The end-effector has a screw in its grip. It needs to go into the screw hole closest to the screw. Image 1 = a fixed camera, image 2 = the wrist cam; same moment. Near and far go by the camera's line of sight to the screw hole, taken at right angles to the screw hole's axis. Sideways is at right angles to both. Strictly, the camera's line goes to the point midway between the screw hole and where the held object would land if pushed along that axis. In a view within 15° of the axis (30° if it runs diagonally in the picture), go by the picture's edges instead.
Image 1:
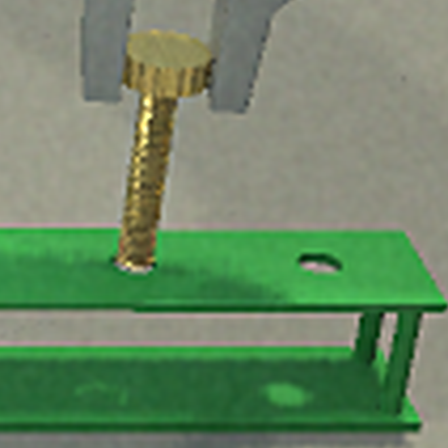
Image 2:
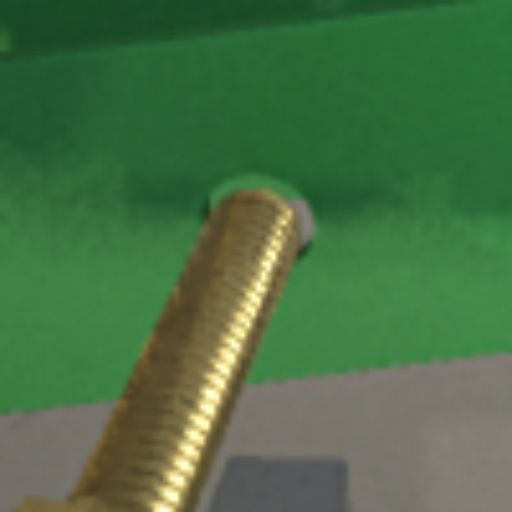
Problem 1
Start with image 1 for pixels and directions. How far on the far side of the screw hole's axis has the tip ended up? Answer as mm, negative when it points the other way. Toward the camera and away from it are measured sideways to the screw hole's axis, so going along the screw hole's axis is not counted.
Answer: 0.2
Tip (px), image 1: (134, 260)
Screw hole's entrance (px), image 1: (134, 262)
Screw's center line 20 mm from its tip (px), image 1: (147, 174)
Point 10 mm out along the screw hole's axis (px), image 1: (140, 219)
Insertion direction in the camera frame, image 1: [-0.07, 0.80, 0.59]
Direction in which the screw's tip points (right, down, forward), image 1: [-0.07, 0.80, 0.59]
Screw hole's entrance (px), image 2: (257, 225)
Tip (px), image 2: (256, 228)
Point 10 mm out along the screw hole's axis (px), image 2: (224, 299)
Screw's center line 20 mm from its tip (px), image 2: (184, 390)
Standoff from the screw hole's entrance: 0.2 mm
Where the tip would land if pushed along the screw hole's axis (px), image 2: (257, 227)
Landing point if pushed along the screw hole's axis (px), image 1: (134, 261)
